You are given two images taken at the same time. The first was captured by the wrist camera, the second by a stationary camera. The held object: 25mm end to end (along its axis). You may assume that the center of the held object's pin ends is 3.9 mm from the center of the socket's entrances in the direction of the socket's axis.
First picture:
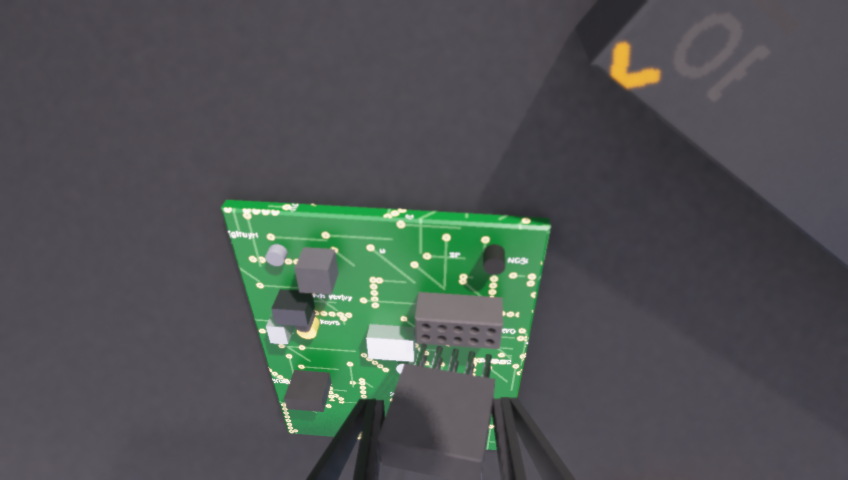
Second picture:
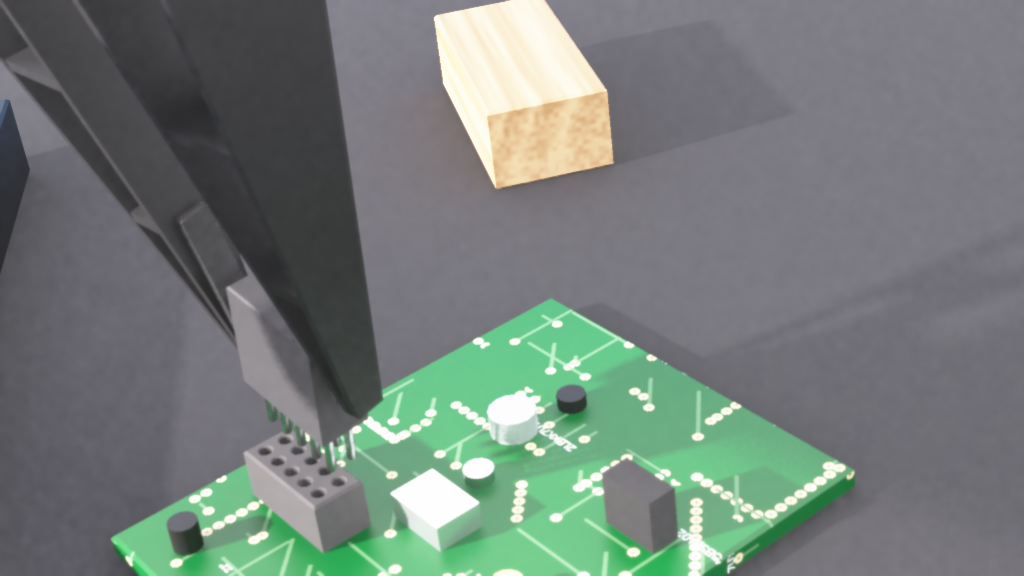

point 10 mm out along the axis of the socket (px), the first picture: x=455, y=372
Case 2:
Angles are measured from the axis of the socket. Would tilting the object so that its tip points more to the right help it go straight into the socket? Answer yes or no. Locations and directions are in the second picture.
yes
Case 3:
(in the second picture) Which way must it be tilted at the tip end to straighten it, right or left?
right
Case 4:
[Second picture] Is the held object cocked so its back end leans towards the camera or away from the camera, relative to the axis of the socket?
towards
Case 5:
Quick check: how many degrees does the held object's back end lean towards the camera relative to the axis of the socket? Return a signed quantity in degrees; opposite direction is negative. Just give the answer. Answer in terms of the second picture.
9
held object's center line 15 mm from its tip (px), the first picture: x=441, y=415
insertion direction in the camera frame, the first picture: [0.08, -0.63, 0.78]
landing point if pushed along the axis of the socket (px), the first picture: x=456, y=342
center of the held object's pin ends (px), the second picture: x=311, y=437
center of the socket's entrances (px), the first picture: x=458, y=335
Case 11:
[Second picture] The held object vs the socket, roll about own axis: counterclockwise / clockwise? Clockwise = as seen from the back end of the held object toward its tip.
counterclockwise
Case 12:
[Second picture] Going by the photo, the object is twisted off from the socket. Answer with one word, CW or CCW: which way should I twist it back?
CW
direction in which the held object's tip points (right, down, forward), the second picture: [0.04, 0.76, 0.65]
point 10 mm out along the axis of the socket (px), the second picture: x=289, y=409
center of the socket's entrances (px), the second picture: x=301, y=465
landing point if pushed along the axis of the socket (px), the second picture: x=316, y=458
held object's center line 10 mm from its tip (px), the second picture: x=303, y=386
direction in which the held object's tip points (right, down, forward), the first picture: [0.23, -0.58, 0.78]
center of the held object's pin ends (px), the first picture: x=455, y=356
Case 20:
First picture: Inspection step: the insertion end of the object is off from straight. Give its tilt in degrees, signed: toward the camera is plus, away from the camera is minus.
-2°
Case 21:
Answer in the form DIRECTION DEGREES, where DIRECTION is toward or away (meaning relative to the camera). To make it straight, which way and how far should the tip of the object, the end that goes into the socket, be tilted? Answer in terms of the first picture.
toward 2
